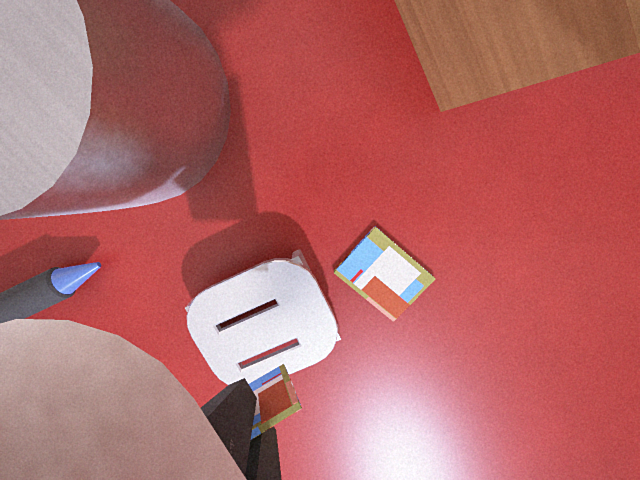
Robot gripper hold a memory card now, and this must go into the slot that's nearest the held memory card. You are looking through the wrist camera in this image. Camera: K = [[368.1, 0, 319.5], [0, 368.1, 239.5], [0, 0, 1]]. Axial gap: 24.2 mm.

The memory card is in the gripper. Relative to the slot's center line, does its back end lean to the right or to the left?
Right
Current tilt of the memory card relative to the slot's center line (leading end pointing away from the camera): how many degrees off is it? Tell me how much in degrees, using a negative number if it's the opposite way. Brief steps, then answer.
If it were straight, the memory card would be seen about 37° from end-on
It's seen about 18° from end-on
Its back end leans 37 - 18 = 19° nearer to the camera, so its leading end points further from the camera
Answer: 19
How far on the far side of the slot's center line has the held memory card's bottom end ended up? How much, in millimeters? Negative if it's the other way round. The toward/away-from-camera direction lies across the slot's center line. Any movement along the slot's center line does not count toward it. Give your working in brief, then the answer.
Leading end at (251, 385), slot at (268, 354)
Gap along the axis ≈ 24.2 mm
Pushed straight in, it lands at (262, 345)
Its miss has a component of 7.8 px nearer to the camera
Scale that way ≈ 2.37 px/mm
Offset = 7.8 / 2.37 = 3.3 mm
Answer: -3.3
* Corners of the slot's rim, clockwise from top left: (237, 364), (296, 338), (299, 345), (241, 370)
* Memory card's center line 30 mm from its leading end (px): (253, 429)
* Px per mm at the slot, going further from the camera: 2.4
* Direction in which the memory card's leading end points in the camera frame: [-0.20, 0.05, 0.98]
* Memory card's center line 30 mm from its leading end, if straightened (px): (227, 466)
